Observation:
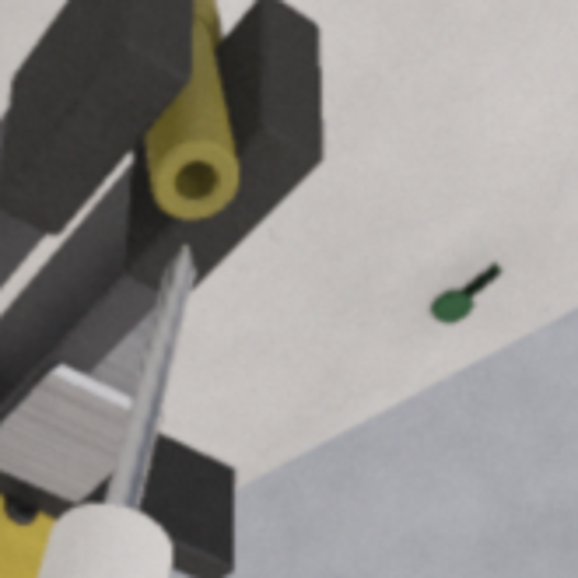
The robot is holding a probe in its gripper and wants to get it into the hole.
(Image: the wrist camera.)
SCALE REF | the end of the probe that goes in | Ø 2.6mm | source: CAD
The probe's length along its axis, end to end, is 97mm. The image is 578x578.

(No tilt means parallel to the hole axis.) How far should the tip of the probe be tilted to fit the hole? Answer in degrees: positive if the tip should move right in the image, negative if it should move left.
-14°
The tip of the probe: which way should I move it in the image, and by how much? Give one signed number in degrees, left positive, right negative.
14°
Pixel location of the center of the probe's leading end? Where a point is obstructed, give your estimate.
(186, 246)
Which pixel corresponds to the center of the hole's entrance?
(195, 183)
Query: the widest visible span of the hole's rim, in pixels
44
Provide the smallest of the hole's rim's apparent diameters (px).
38
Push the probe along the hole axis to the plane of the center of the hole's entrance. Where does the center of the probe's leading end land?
(176, 181)
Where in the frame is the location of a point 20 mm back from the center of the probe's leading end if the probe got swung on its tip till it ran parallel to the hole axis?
(209, 387)
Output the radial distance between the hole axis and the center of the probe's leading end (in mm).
1.9
